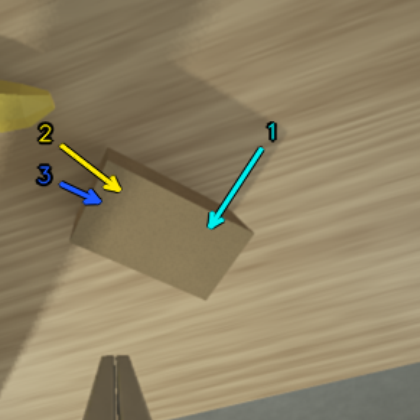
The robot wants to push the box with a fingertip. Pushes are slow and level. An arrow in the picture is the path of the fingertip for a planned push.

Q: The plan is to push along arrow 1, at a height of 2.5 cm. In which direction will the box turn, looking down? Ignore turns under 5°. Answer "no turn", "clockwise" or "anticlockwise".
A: clockwise
